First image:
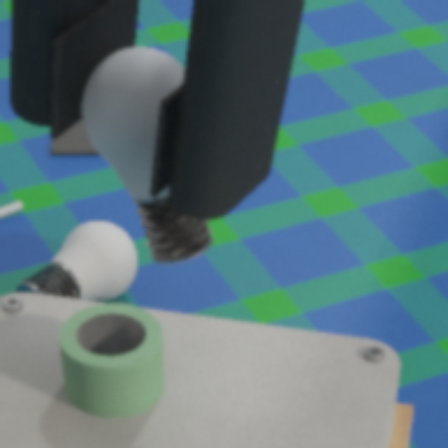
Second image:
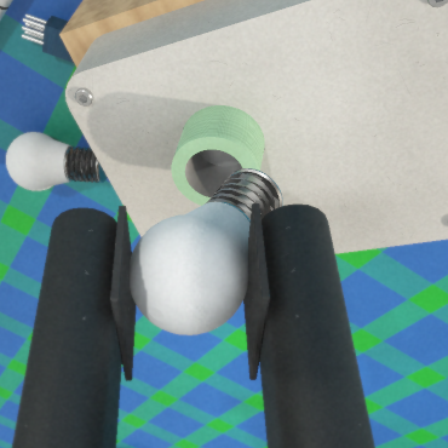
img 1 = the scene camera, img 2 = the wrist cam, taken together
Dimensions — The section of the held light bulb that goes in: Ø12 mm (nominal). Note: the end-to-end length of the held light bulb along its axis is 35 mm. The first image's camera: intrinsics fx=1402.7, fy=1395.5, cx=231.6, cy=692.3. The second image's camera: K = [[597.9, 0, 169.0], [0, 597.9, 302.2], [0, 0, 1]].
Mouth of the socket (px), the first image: [111, 334]
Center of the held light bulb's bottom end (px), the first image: [182, 250]
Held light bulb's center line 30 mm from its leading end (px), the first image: [132, 80]
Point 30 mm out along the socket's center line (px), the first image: [100, 188]
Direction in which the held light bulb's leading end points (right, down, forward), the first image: [0.26, 0.76, 0.60]
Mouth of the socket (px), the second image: [214, 174]
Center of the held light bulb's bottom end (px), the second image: [255, 194]
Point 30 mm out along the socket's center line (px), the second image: [188, 273]
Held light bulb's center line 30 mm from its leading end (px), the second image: [171, 295]
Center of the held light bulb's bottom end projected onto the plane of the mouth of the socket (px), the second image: [264, 143]
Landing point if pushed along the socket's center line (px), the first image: [184, 327]
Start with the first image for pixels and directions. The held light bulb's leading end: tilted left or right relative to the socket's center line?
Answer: Right
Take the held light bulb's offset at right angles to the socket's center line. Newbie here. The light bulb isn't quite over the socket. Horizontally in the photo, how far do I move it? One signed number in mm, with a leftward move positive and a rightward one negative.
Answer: +13.8 mm
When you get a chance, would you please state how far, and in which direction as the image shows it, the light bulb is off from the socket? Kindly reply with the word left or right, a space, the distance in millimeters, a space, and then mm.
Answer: right 13.8 mm
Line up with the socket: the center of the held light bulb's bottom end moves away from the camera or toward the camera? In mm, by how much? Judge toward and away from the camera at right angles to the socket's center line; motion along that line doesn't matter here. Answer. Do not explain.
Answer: Toward, 1.4 mm
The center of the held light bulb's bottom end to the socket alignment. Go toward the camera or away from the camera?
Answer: Toward
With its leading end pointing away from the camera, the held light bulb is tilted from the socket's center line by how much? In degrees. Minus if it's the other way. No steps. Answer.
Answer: -13.7
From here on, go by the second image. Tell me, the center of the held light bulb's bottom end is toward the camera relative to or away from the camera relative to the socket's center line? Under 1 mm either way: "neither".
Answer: Toward
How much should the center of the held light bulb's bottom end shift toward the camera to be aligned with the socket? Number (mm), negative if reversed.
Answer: -10.6
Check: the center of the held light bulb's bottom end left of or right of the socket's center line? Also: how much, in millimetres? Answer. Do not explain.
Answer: Right, 9.0 mm
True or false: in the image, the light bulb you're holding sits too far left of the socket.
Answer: False
